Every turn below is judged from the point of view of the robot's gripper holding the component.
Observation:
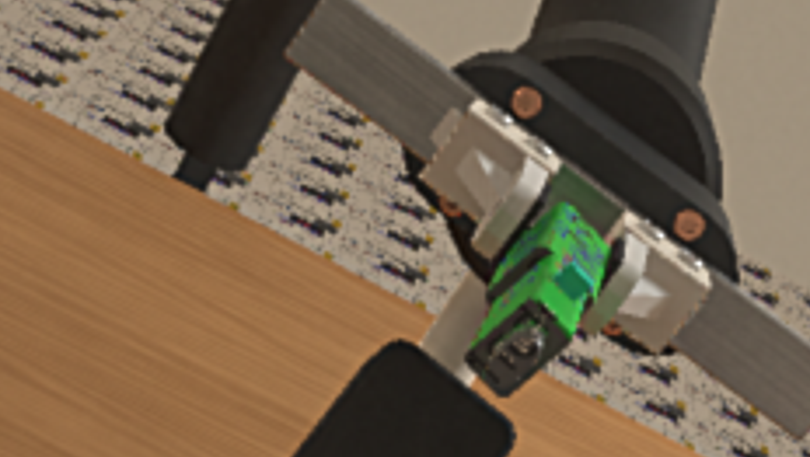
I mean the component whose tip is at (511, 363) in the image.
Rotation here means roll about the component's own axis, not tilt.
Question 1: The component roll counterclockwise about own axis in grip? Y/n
Yes

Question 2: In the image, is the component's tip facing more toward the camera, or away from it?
Toward
